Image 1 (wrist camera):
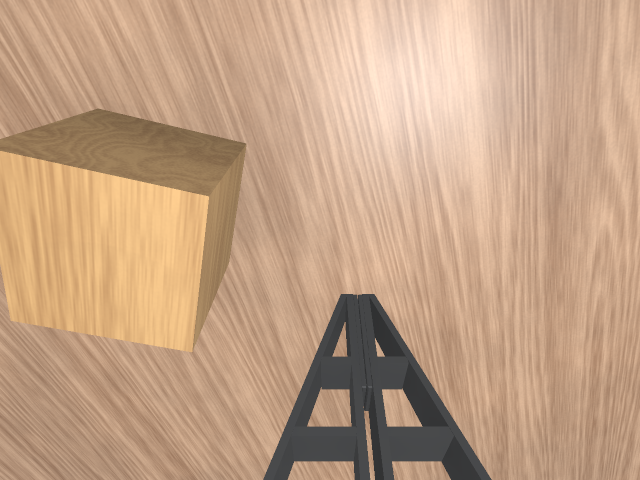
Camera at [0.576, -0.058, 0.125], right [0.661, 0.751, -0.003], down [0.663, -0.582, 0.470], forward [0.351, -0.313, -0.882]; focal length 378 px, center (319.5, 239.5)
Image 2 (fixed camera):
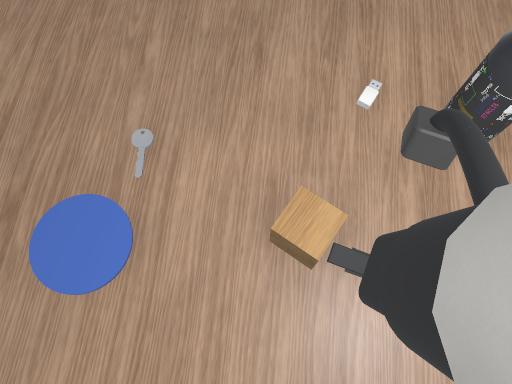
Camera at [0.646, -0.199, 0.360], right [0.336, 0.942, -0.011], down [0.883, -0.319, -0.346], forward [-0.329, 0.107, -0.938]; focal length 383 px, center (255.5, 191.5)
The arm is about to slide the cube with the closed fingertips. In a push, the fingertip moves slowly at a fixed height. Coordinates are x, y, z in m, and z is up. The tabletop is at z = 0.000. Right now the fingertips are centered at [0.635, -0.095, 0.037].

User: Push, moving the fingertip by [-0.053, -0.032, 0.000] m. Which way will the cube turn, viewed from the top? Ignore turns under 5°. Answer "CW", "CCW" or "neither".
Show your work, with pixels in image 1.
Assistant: The push goes from [356, 307] to [140, 251].
In image 1, it goes mostly left.
The center of mass is at [142, 222]. Projected to the push's height, it's at [120, 244].
The push's line passes through the center of mass.
Pushing left, through the center of mass, slides it with almost no turn.
Answer: neither

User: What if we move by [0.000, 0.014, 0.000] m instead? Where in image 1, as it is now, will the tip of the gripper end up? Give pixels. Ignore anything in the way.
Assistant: [395, 281]

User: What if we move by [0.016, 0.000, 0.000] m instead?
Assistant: [390, 339]

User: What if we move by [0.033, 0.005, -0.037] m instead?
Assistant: [409, 291]
